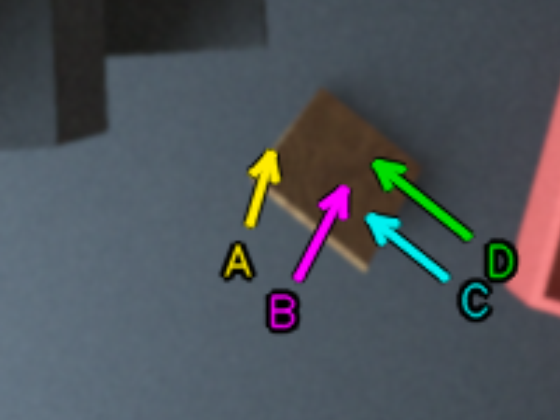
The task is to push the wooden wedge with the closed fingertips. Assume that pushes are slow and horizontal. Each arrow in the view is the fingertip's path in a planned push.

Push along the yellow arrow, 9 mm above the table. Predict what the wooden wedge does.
It slides, and turns clockwise by about 35° (seen from above).
